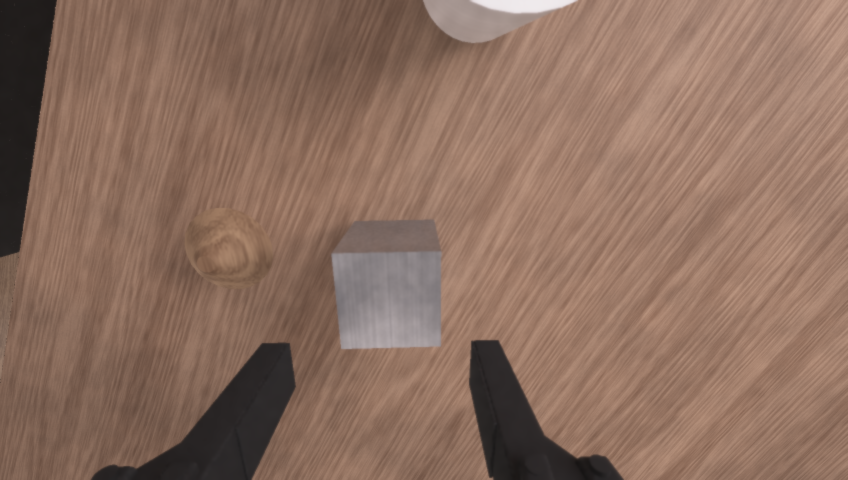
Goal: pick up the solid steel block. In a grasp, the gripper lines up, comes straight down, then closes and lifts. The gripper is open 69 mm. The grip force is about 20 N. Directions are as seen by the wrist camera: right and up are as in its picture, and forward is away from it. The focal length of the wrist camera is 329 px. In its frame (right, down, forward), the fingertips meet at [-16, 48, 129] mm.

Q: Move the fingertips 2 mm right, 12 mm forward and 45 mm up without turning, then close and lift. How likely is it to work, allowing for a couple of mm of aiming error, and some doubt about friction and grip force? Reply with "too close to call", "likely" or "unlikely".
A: likely
